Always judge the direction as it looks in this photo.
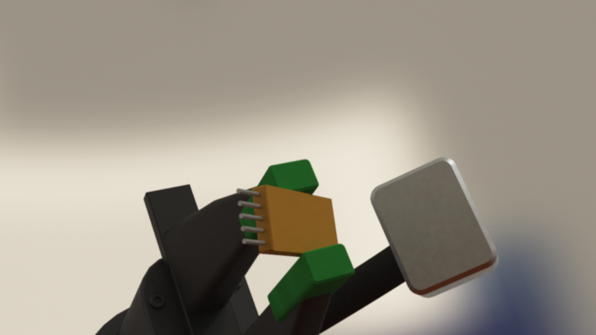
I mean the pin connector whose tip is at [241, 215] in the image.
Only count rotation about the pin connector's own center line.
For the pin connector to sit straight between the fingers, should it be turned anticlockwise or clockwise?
Anticlockwise
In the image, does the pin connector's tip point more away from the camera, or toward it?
Toward
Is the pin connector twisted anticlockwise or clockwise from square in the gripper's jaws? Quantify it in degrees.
15.3° clockwise
